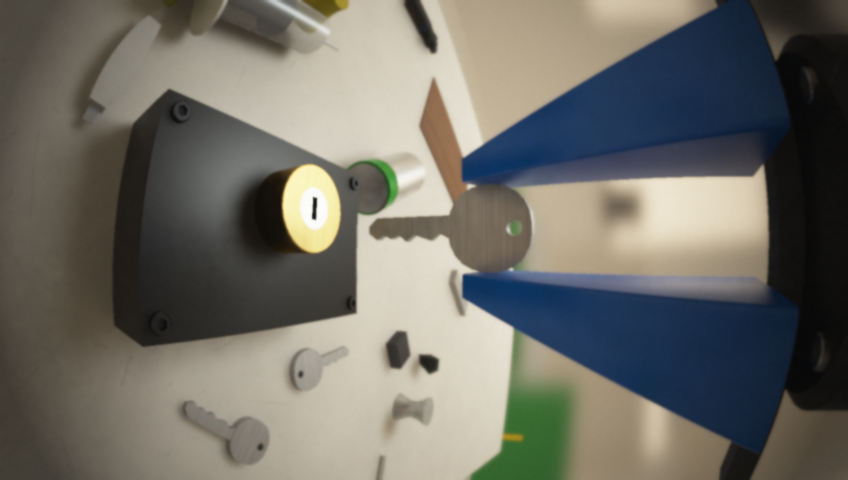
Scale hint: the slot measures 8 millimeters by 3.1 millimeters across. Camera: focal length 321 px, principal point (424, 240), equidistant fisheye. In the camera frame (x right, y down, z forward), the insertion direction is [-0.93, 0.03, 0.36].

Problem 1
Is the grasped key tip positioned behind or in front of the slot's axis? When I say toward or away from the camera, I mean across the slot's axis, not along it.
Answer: Behind

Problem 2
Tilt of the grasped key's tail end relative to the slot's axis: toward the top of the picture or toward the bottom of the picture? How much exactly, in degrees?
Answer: 1 degree down

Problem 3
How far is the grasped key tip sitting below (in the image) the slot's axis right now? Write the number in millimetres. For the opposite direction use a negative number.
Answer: 9

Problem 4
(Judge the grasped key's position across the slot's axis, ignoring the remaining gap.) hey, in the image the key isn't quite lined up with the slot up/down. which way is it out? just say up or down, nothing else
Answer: down

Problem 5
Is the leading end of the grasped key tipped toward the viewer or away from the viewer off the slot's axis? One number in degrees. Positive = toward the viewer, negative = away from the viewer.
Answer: -7

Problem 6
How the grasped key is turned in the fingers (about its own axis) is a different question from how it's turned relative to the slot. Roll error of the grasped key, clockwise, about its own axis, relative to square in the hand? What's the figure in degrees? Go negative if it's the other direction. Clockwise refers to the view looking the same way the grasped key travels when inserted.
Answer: 0

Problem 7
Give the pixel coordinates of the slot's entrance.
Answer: (314, 208)

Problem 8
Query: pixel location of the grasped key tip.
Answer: (371, 230)

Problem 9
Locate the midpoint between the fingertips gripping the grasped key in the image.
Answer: (479, 228)

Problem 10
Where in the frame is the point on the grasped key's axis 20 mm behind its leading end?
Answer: (428, 229)

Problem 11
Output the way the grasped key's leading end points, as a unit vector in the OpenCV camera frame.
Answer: [-0.88, 0.00, 0.47]

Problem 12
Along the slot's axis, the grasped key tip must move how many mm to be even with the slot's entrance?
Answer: 18 mm

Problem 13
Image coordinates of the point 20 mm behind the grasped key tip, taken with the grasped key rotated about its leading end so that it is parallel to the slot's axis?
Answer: (431, 227)

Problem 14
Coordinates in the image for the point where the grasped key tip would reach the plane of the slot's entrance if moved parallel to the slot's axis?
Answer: (326, 233)

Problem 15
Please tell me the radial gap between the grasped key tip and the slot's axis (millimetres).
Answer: 10
